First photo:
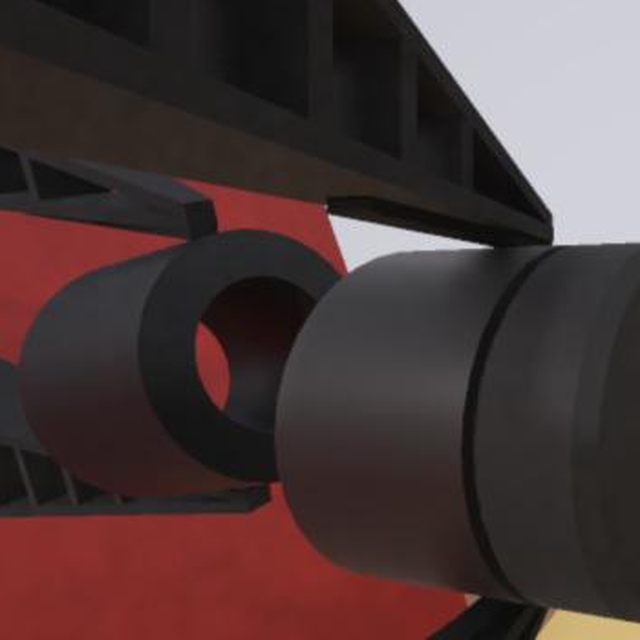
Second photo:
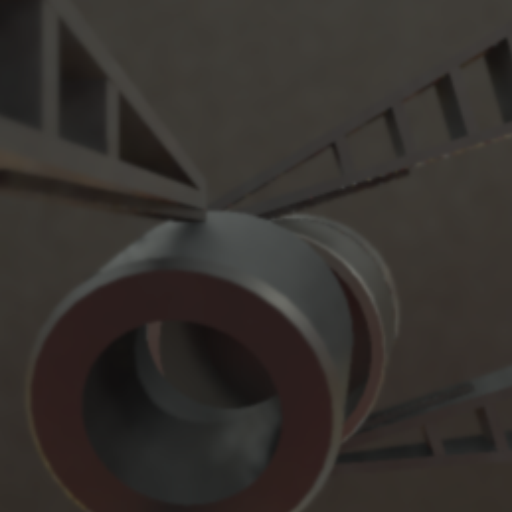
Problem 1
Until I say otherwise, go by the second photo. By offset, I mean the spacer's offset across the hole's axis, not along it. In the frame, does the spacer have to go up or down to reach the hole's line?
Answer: It has to go down in the frame.
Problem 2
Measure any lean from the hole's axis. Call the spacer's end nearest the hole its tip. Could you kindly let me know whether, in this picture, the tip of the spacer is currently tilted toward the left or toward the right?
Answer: The tip is tilted toward the left.
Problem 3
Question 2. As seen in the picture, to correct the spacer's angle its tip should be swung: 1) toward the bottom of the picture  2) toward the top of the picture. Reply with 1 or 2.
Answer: 1
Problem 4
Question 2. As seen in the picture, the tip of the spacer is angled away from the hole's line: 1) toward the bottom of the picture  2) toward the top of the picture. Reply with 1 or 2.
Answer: 2
